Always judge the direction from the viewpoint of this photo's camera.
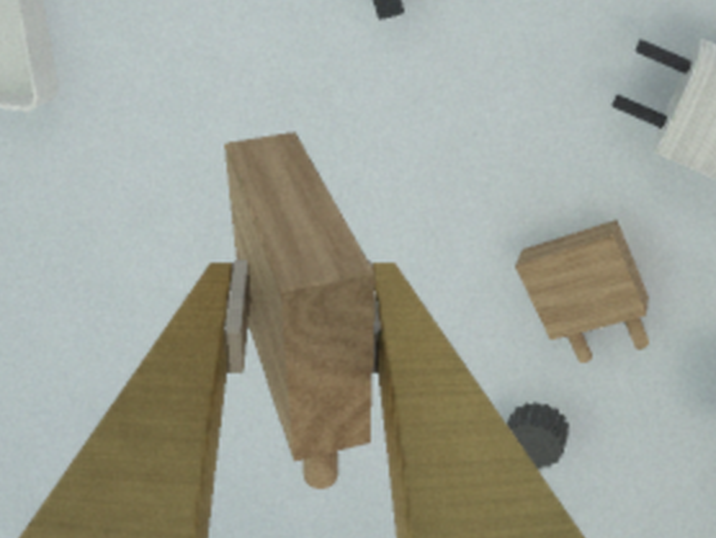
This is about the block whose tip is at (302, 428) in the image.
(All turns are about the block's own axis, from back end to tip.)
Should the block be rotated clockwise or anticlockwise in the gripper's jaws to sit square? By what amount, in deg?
15.3° clockwise
